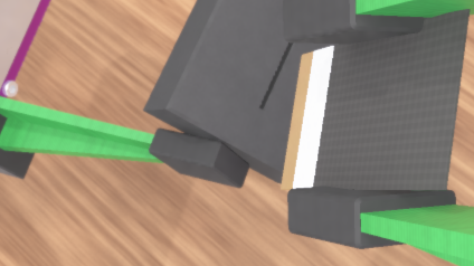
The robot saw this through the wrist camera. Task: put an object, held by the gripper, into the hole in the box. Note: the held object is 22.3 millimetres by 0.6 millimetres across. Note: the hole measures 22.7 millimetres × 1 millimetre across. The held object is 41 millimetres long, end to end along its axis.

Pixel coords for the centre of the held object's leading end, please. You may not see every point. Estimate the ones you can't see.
[292, 121]
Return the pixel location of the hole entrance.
[281, 64]
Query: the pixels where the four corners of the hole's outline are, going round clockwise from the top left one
[299, 20], [303, 22], [263, 109], [260, 107]
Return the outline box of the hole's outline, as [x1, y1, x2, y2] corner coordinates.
[260, 20, 303, 109]
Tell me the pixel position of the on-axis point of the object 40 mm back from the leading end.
[452, 97]
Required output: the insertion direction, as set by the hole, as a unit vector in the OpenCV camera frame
[-0.47, -0.01, 0.88]
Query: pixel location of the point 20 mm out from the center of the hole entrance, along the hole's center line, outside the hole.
[326, 57]
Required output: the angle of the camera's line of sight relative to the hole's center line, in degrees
28 degrees
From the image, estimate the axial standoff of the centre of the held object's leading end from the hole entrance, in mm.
50.9 mm
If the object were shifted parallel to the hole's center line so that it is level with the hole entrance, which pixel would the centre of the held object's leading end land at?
[179, 123]
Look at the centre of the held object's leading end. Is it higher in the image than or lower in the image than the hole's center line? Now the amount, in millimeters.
Lower, 10.9 mm
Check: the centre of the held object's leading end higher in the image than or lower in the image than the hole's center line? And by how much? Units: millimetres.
Lower, 10.9 mm
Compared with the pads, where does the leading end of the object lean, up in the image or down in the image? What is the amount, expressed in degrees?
Down, 4 degrees
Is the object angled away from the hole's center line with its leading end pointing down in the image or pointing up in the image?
Down
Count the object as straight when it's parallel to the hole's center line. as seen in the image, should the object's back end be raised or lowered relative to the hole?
it should be lowered.
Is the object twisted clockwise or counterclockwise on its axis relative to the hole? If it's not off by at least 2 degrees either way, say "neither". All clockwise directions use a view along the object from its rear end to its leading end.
Counterclockwise
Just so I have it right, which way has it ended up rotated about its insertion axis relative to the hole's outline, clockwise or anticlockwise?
Anticlockwise
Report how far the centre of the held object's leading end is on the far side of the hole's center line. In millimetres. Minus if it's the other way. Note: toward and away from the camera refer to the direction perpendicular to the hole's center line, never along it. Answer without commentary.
-26.3
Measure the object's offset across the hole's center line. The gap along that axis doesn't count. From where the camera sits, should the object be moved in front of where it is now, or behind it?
behind
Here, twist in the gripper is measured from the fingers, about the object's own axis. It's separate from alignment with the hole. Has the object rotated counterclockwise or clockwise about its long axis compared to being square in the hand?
Clockwise
